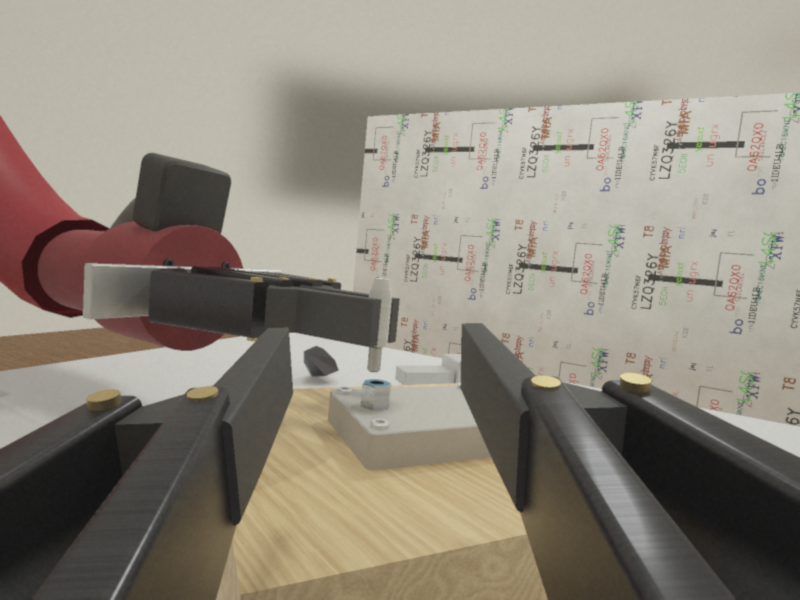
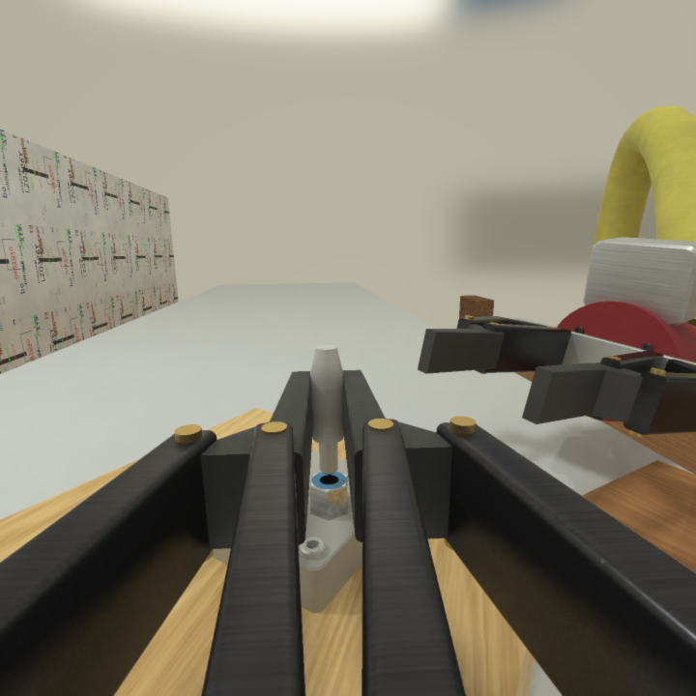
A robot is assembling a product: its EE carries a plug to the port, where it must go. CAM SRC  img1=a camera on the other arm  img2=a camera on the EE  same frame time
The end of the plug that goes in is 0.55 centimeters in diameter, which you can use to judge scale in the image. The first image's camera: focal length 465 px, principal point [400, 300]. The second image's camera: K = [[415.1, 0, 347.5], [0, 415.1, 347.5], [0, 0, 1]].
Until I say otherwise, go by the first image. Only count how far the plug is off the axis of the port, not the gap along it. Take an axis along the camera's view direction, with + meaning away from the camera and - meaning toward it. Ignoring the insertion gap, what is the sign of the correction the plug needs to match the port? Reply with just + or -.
-
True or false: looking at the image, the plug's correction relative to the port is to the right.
True
